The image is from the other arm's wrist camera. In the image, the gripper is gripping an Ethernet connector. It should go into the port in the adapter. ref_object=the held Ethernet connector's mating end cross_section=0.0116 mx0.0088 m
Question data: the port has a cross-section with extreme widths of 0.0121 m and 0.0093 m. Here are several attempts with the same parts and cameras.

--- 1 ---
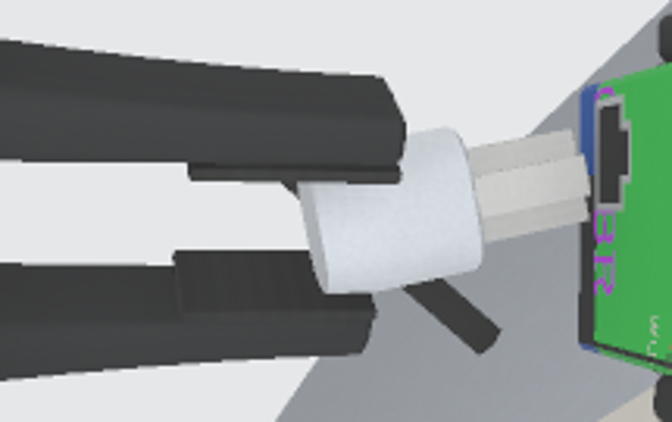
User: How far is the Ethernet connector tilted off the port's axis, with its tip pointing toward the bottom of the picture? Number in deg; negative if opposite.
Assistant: -12
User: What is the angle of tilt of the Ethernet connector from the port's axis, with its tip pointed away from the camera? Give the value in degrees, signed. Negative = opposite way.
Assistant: 1
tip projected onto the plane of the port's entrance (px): [591, 175]

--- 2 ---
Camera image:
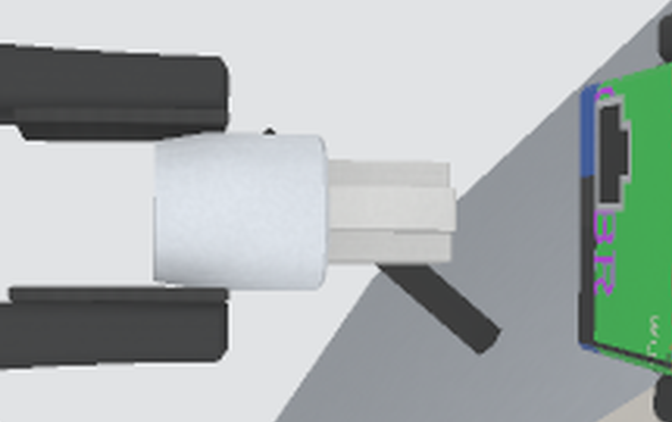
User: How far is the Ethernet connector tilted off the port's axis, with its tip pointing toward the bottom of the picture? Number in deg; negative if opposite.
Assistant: 0
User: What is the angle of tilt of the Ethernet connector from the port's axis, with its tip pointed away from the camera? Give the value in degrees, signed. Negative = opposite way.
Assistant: 0
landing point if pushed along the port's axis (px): [607, 216]

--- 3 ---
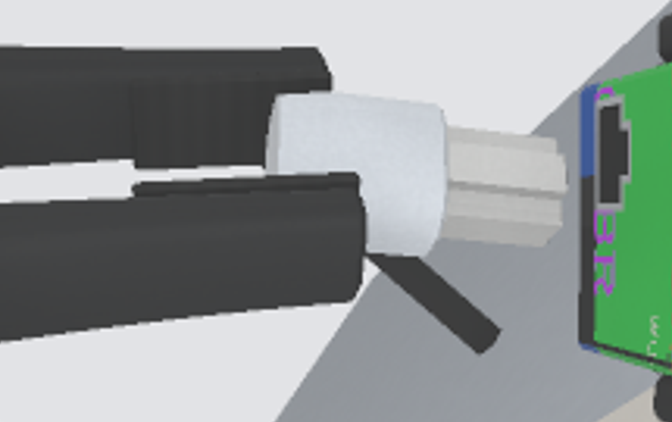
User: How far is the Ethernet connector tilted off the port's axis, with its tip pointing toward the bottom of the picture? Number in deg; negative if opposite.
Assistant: 5
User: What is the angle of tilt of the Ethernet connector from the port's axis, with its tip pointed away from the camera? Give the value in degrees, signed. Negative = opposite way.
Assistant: 0
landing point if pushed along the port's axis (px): [609, 194]

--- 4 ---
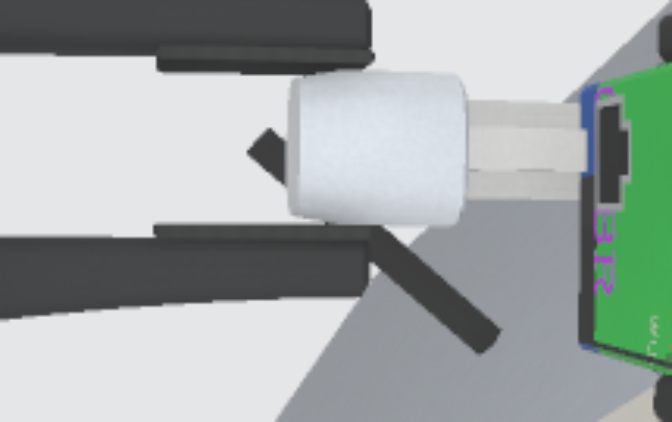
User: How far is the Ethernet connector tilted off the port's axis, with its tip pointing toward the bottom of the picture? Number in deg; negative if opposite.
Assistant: 0
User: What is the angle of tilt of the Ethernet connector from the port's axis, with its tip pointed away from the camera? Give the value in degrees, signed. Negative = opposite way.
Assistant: 0
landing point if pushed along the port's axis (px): [609, 154]

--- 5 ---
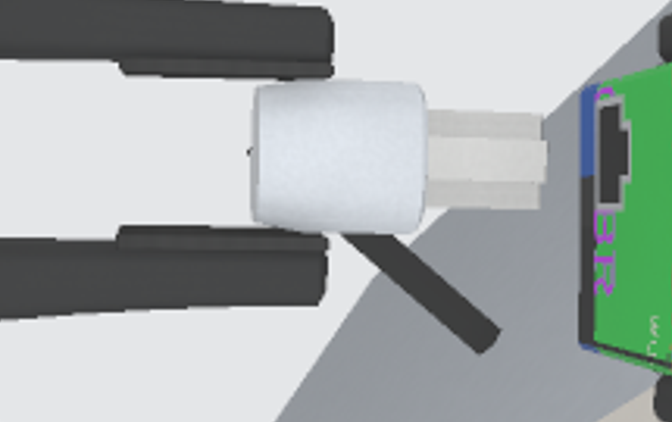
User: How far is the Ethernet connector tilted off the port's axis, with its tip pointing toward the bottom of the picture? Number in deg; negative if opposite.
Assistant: 0
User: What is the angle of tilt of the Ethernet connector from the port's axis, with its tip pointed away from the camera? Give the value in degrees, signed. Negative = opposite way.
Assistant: -1
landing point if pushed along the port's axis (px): [602, 163]

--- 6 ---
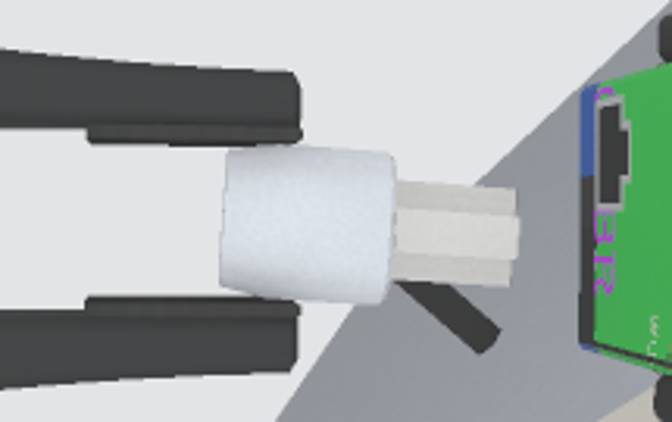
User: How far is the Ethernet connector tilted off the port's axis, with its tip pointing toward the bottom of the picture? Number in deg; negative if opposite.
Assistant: 3
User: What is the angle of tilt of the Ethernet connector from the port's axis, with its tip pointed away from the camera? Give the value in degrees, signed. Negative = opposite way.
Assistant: -3
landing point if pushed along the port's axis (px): [607, 238]

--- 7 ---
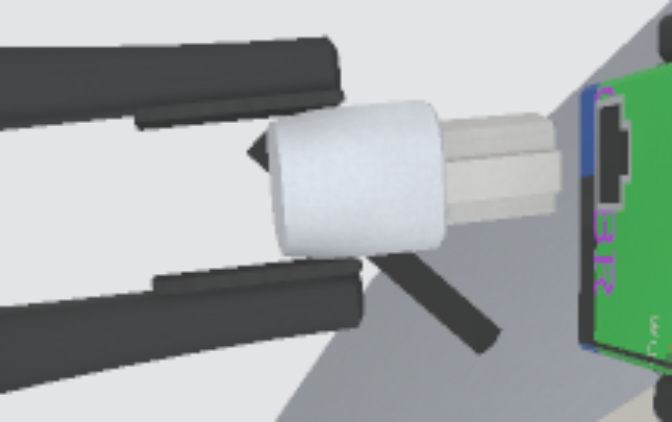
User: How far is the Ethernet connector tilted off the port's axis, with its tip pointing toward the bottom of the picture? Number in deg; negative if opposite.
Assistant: -7
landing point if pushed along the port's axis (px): [596, 162]

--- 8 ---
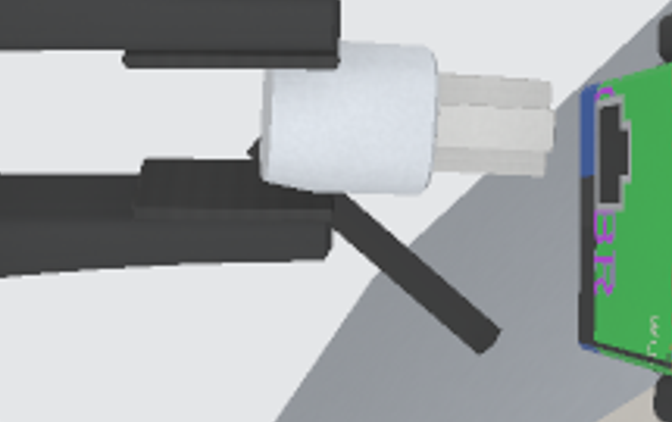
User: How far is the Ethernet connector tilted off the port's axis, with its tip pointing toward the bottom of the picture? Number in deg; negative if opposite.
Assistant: 1
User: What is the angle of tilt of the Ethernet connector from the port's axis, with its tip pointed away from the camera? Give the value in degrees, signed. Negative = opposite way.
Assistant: 0
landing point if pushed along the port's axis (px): [598, 129]
